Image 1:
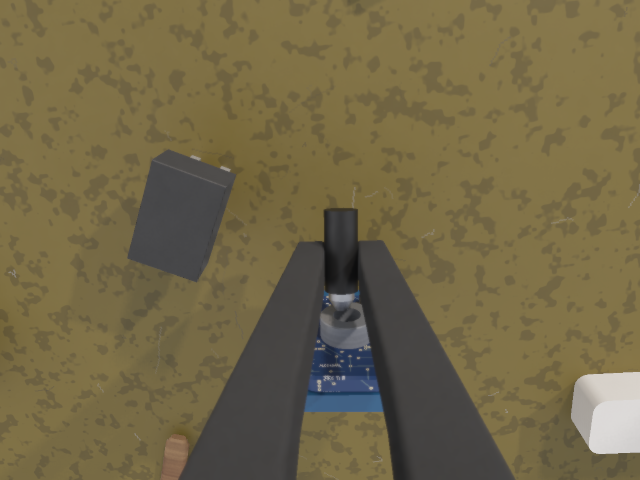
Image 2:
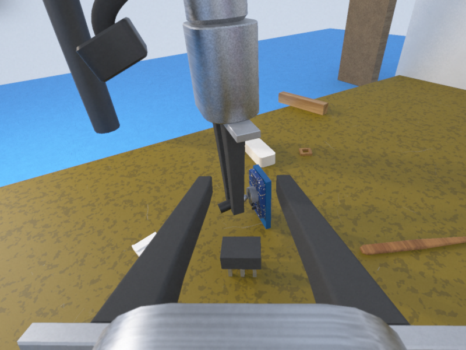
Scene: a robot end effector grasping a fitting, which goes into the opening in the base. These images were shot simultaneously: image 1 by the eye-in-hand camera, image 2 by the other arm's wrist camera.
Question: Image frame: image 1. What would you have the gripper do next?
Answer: Swing the fitting's back end 11.8° toward the camera, pivoting on its leading end. Shift the fitting 1.8 mm right and 0.9 mm away from the camera. Then guide it straight in.
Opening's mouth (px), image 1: [346, 314]
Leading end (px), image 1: [341, 309]
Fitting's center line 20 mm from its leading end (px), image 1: [341, 250]
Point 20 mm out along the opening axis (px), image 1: [346, 260]
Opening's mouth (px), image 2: [248, 195]
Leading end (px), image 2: [247, 196]
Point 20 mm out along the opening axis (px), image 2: [231, 200]
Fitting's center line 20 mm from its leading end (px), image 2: [230, 203]
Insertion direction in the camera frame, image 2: [0.95, -0.24, 0.22]
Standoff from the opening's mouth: 2.5 mm
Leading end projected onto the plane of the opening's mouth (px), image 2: [249, 195]
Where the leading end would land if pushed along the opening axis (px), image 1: [341, 315]
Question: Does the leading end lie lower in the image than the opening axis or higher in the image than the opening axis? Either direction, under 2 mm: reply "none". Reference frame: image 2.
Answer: none
